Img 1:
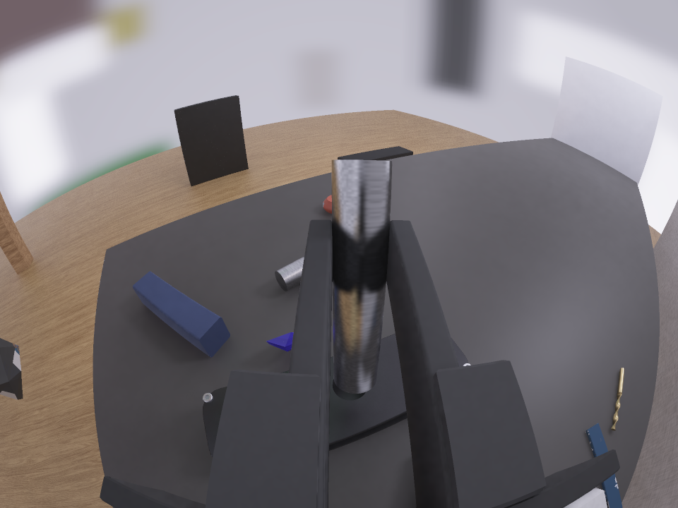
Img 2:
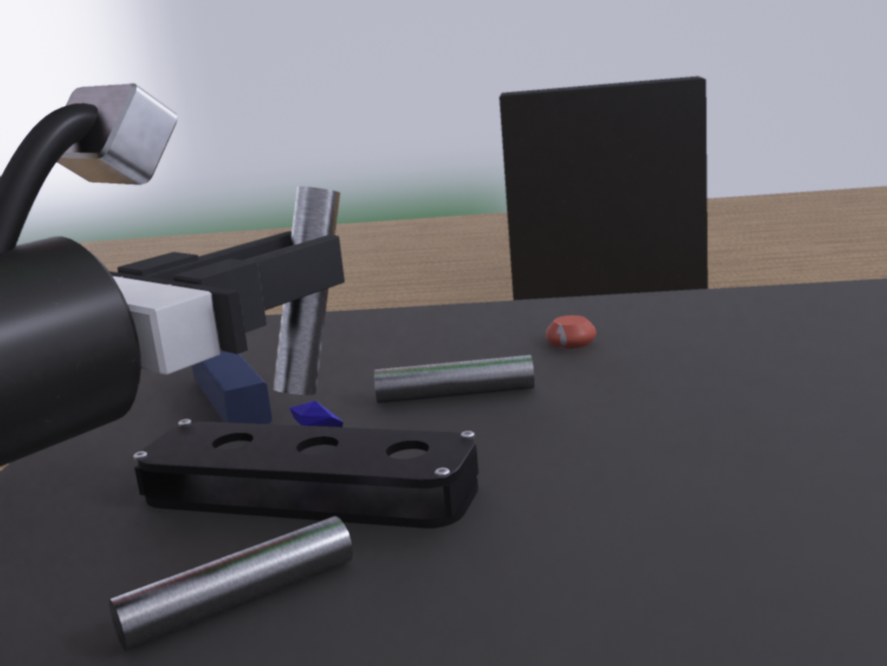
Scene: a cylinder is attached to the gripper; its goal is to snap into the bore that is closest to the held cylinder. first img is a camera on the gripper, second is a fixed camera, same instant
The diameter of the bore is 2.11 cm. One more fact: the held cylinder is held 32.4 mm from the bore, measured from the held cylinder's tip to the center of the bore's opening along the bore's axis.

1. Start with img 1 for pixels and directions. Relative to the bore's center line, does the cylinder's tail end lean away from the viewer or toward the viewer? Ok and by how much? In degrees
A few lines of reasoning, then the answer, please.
If it were straight, the cylinder would be seen about 25° from end-on
It's seen about 44° from end-on
Its tail end leans 44 - 25 = 19° away from the viewer, so its lower end points toward the viewer
Answer: 19 deg away

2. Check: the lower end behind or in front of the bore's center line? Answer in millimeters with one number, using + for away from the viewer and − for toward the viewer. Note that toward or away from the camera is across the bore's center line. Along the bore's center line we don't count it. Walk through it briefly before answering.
Img 1: lower end at (355, 378), bore at (350, 384)
Img 2: lower end at (294, 391), bore at (317, 445)
Let g be the gap along the axis, d the offset away from img 1's camera, and s the offset to the right in img 1
s ≈ 2.3 mm
In img 1 it looks 3.3 mm out along the axis: 0.4 g + 0.92 d - 0.02 s = 3.3
In img 2 it looks 26.8 mm out along the axis: 0.92 g + 0.22 d - 0.33 s = 26.8
Solving: g = 32.5 mm, d = -10.5 mm
Answer: -10.5

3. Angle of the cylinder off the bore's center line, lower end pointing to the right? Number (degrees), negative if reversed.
2
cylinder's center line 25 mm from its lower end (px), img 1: (357, 337)
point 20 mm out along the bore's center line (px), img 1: (351, 370)
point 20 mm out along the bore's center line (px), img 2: (312, 407)
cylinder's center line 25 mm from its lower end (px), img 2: (300, 339)
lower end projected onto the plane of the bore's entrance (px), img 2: (303, 453)
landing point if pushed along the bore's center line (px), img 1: (352, 400)

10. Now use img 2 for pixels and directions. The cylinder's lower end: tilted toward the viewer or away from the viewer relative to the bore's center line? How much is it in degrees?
13 deg toward

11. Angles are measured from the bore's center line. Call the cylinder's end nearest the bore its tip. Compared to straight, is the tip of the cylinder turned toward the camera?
Yes
